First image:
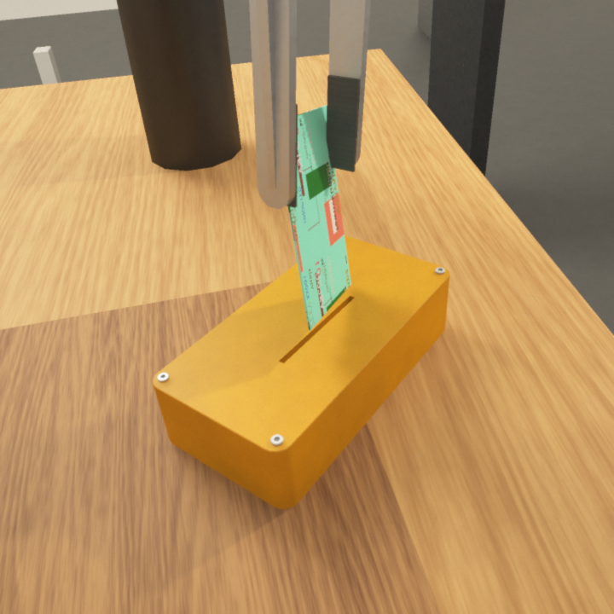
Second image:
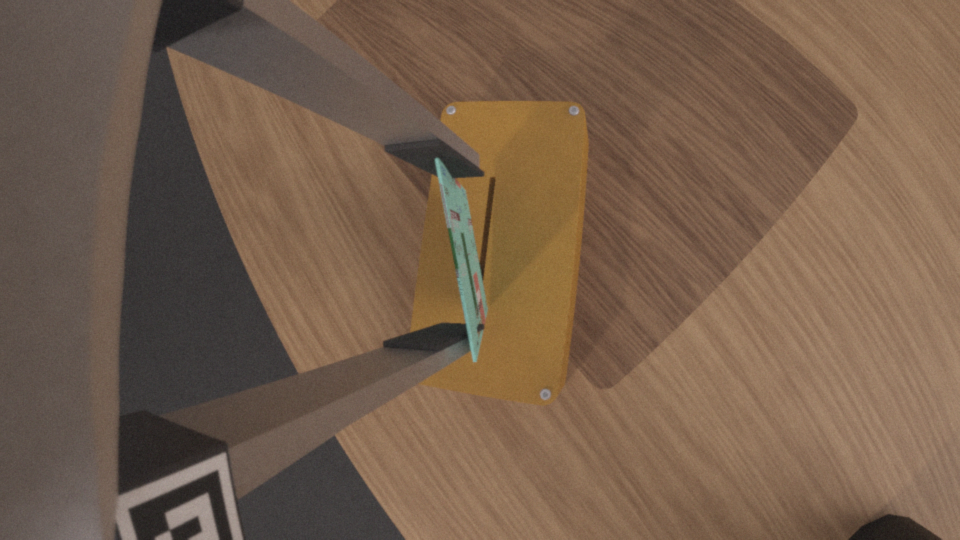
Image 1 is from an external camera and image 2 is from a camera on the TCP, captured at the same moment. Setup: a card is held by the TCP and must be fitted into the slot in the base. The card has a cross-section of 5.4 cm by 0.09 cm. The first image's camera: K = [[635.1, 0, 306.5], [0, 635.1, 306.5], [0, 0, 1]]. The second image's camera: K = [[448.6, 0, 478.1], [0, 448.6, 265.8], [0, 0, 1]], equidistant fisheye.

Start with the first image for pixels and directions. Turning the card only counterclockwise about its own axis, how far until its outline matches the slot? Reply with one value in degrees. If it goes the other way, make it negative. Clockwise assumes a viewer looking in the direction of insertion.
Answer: -16
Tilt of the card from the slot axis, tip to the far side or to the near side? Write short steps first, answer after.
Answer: If it were straight, the card would be seen about 53° from end-on
It's seen about 69° from end-on
Its rear end leans 69 - 53 = 16° to the far side, so its tip points to the near side
Answer: near side
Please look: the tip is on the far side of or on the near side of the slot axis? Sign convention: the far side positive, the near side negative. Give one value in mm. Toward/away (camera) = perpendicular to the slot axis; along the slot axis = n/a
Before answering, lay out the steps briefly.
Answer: The first image: tip at [331, 305], slot at [318, 327]
The second image: tip at [475, 250], slot at [485, 234]
Let g be the gap along the axis, d the offset away from the first image's camera, and s the offset to the right in the first image
s ≈ 6.5 mm
In the first image it looks 9.5 mm out along the axis: 0.77 g + 0.63 d - 0.01 s = 9.5
In the second image it looks -0.5 mm out along the axis: 0.32 g - 0.88 d + 0.35 s = -0.5
Solving: g = 7.6 mm, d = 5.9 mm
Answer: 5.9
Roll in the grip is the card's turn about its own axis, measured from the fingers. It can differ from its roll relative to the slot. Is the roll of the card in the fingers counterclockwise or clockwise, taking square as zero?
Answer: counterclockwise
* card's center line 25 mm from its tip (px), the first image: [323, 254]
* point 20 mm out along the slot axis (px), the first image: [316, 292]
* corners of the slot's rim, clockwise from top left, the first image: [278, 361], [349, 295], [354, 297], [283, 363]
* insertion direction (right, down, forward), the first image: [0.06, 0.79, 0.61]
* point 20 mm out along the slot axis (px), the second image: [473, 225]
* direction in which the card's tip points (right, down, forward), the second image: [0.05, -0.07, 1.00]
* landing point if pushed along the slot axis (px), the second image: [480, 252]
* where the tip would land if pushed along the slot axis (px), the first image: [332, 318]
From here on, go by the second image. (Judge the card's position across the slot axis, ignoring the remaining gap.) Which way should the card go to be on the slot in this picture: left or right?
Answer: right
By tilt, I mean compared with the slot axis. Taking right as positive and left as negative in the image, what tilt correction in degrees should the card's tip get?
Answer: 13°
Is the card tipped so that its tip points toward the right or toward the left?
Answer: Its tip points toward the left.
